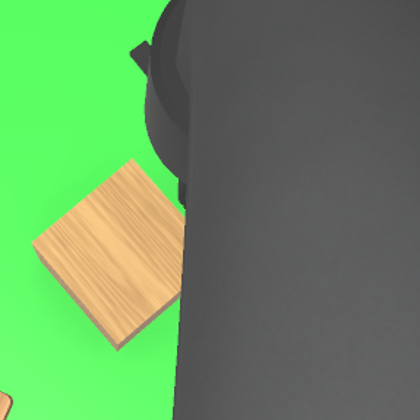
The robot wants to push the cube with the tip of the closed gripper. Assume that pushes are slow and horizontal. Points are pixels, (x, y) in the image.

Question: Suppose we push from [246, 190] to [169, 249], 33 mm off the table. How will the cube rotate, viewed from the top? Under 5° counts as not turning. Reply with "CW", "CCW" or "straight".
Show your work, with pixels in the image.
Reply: In the image, it goes mostly left.
The center of mass is at [124, 259].
The push's line passes below the center of mass.
Pushing left, below the center of mass, turns it clockwise.
Answer: CW
